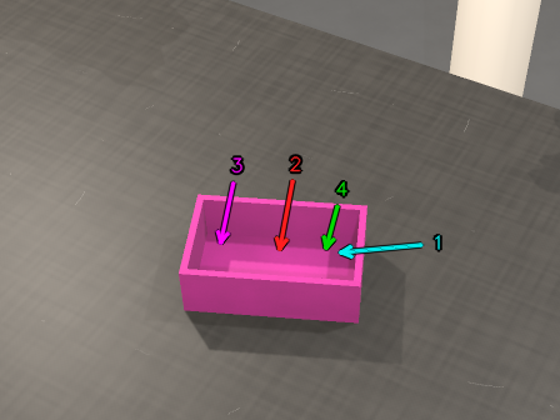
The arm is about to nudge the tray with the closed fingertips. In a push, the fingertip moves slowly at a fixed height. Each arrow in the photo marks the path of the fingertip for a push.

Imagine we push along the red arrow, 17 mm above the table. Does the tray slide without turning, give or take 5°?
Yes

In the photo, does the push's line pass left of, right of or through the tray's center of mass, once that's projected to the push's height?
Through it

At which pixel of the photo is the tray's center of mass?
(276, 262)

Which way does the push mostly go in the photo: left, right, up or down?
down

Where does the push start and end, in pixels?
From (292, 181) to (279, 248)
